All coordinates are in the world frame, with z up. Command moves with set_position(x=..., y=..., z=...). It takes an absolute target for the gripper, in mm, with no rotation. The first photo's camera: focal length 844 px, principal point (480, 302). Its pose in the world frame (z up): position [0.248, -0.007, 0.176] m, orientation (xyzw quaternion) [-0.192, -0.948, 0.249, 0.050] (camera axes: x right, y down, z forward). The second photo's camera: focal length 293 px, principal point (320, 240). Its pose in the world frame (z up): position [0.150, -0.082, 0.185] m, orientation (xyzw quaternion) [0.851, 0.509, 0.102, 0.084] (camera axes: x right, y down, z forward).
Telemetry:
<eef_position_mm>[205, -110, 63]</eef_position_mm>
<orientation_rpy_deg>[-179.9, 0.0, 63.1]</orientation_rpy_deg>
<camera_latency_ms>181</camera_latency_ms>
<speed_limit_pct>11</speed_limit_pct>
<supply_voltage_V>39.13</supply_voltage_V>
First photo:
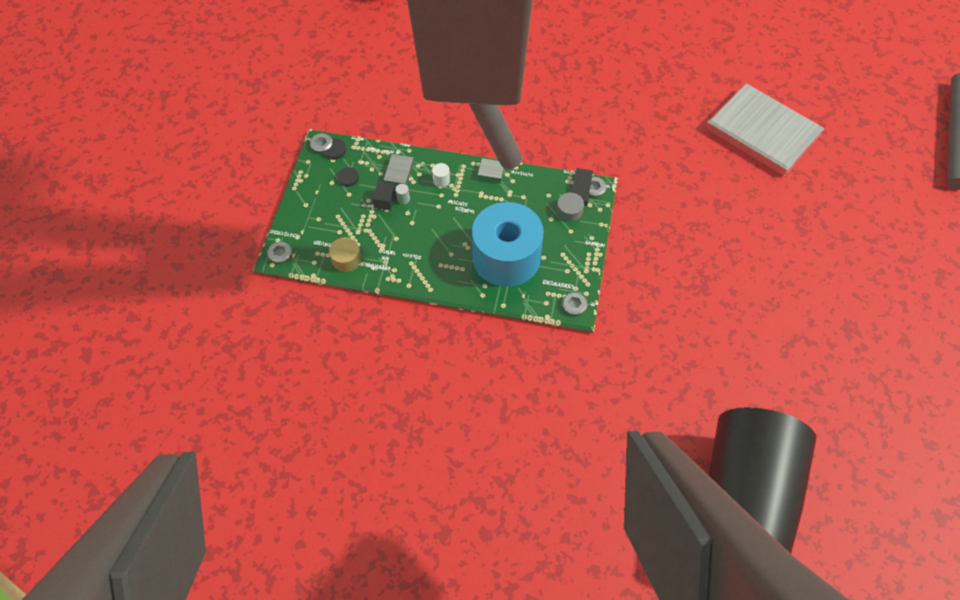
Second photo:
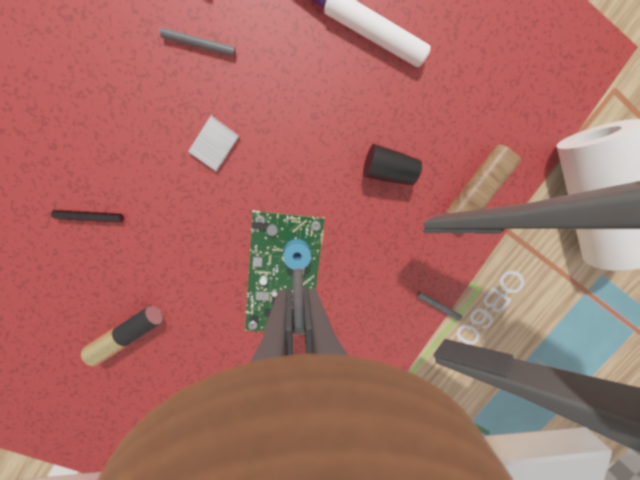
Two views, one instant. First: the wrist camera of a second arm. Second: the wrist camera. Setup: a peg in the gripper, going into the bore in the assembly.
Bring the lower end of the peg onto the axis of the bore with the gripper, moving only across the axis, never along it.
set_position(x=205, y=-110, z=63)

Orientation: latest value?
[-179.9, 0.0, 63.1]

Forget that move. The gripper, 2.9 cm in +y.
set_position(x=205, y=-81, z=63)
